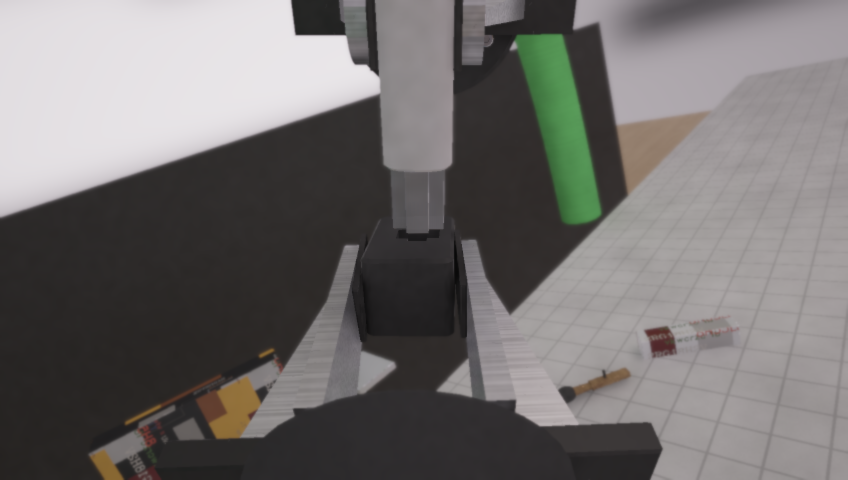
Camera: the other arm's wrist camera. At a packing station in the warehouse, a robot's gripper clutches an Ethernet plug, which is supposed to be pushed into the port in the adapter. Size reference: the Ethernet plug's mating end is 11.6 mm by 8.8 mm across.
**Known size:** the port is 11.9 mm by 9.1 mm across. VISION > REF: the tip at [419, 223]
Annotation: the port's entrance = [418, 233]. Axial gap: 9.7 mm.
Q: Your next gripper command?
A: Tilt the Ethernet plug's tail end 7° farther from the camera, pivoting on its tip. Shift the Ethernet plug 19.1 mm farther from the camera. Then slide it straight in.
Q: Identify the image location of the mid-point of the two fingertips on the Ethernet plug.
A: [414, 21]
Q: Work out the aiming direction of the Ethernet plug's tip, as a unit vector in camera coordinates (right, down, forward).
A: [0.01, 0.88, 0.47]
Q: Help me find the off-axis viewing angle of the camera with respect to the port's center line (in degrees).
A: 70
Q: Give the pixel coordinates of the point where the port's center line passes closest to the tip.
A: [417, 200]
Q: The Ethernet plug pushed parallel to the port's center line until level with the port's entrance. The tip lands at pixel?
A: [420, 260]
